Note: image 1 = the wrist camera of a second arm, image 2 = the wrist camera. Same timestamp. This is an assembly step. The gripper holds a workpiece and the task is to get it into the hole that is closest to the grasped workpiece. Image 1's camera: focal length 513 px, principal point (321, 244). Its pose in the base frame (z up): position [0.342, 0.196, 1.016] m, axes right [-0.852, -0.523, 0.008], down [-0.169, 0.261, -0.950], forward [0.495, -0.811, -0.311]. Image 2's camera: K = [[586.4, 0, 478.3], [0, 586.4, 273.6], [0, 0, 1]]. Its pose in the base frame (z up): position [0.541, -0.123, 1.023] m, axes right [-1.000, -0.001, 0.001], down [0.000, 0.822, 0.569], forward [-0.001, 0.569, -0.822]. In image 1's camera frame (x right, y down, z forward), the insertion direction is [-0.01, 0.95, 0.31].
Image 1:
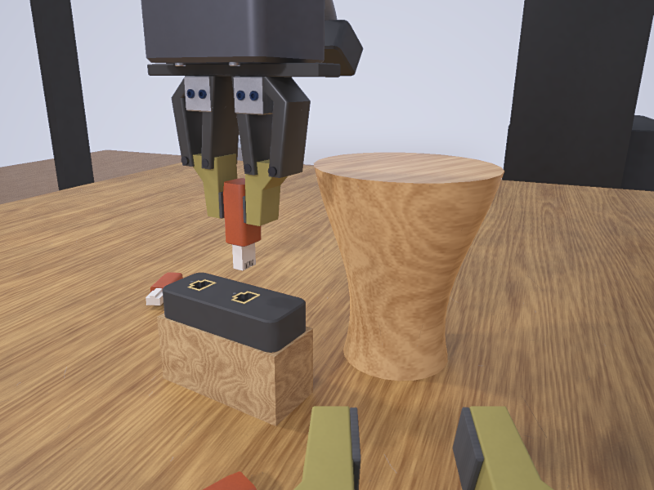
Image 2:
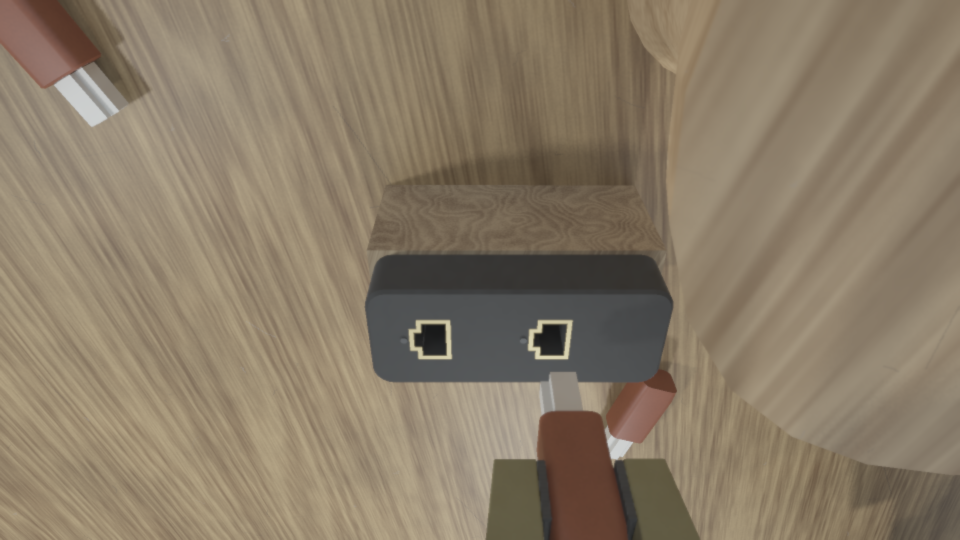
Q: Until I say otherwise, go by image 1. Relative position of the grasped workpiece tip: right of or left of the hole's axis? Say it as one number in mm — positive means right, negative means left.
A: 0.0

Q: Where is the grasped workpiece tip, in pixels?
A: (244, 266)

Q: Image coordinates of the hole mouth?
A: (246, 297)

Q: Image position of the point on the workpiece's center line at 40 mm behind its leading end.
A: (242, 197)

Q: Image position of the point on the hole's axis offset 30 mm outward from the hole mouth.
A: (243, 247)

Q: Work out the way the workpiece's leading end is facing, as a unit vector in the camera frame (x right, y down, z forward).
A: [-0.01, 0.95, 0.31]

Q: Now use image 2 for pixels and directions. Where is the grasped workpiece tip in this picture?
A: (560, 387)

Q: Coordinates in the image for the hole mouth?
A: (553, 340)

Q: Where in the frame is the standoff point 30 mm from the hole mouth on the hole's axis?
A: (566, 421)

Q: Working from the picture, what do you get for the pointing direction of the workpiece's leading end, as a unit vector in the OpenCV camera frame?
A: [0.00, -0.57, 0.82]

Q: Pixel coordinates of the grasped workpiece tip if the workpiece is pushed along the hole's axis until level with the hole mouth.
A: (553, 340)

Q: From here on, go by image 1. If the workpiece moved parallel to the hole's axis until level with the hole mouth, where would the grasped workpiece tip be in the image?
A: (246, 297)
